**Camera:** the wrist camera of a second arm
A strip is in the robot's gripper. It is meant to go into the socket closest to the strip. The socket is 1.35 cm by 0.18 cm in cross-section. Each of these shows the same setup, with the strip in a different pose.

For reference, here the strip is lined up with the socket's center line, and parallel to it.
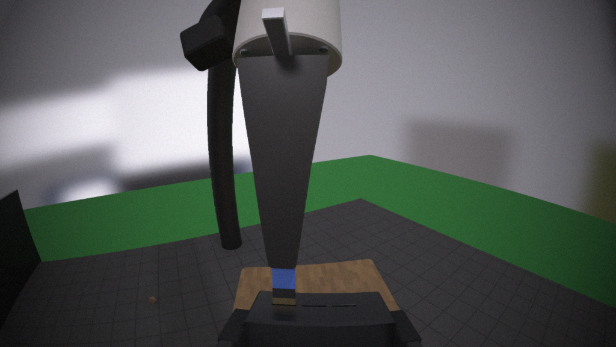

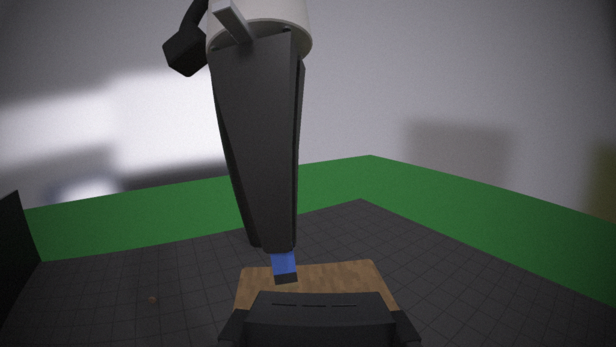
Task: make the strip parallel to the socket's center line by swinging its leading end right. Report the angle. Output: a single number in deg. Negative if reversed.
-8

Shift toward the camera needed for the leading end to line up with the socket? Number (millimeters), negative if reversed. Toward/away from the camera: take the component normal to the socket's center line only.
0
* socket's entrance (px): (284, 304)
